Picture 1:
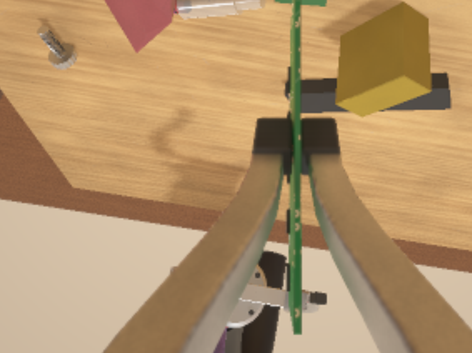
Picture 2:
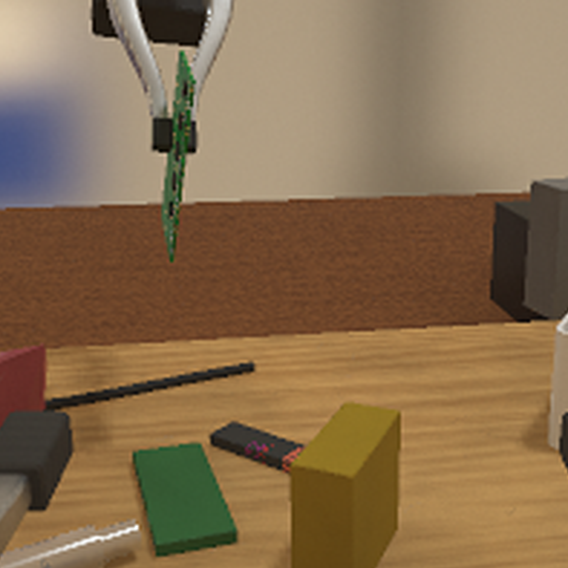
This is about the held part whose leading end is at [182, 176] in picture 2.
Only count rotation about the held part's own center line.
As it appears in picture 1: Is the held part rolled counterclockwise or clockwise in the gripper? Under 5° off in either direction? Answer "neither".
neither
